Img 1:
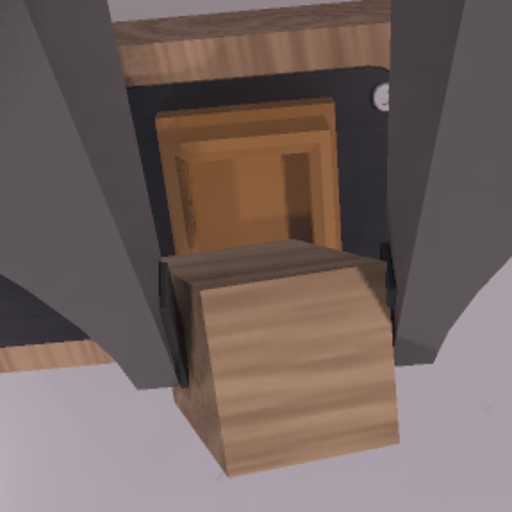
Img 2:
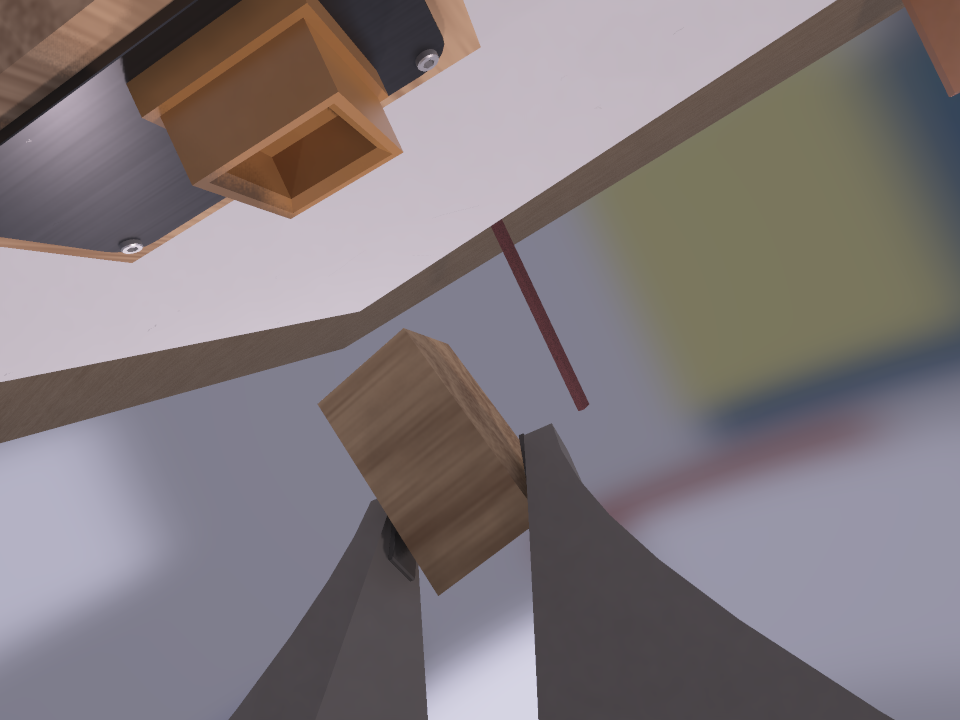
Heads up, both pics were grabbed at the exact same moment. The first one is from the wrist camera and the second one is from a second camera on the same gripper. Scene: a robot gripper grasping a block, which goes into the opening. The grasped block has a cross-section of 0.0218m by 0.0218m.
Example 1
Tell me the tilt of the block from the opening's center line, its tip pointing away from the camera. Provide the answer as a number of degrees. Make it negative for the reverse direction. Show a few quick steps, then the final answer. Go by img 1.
Tip at [232, 321]
30 mm back along its center line: [283, 356]
If it were straight, that would be at [230, 411]
The difference has a component of 49.5 px nearer to the camera
At about 7.18 px/mm, that's 49.5 / 7.18 = 6.9 mm
Its back end leans asin(6.9 / 30) = 13° that way, so its tip points further from the camera
So: 13
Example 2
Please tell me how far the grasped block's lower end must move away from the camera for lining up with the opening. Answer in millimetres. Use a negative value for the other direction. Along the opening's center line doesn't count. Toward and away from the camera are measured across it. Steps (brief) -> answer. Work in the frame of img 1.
Img 1: tip at [232, 321], opening at [254, 222]
Img 2: tip at [388, 371], opening at [310, 166]
Let g be the gap along the axis, d the offset away from img 1's camera, and s the offset to the right in img 1
s ≈ -4.1 mm
In img 1 it looks 14.5 mm out along the axis: 0.28 g + 0.96 d + 0.04 s = 14.5
In img 2 it looks 39.8 mm out along the axis: 0.9 g + 0.43 d - 0.11 s = 39.8
Solving: g = 42.3 mm, d = 2.9 mm
So: -2.9
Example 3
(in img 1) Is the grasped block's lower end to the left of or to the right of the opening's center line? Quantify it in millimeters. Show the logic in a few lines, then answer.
Tip at [232, 321], opening at [254, 222]
Gap along the axis ≈ 42.6 mm
Pushed straight in, it lands at [233, 236]
Its miss has a component of 21.2 px to the left
Scale that way ≈ 5.22 px/mm
Offset = 21.2 / 5.22 = 4.1 mm
So: left, 4.1 mm
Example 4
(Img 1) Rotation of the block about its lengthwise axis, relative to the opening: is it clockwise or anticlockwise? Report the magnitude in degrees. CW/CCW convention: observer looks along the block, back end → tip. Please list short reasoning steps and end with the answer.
Across its tip, its midline runs from [222, 248] to [241, 390]
Matched to the opening, that would run from [222, 248] to [241, 390]
So it's rolled about 0°
So: 0 degrees
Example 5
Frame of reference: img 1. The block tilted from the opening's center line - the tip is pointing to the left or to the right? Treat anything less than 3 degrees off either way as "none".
left
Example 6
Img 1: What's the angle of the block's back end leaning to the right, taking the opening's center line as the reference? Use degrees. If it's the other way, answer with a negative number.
13
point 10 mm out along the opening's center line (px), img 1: [255, 238]
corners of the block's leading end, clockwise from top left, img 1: [150, 259], [291, 238], [306, 378], [174, 402]
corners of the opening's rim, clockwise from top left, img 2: [225, 180], [329, 114], [381, 155], [295, 207]
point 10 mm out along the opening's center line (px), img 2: [331, 212]
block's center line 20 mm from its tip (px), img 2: [444, 452]
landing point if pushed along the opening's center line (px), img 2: [298, 180]
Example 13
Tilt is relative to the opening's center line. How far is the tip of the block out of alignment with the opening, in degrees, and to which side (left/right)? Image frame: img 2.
9 degrees, left
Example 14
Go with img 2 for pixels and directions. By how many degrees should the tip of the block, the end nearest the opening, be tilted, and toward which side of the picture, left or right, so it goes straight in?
9° to the right
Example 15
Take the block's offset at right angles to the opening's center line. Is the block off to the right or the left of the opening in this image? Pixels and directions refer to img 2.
The left
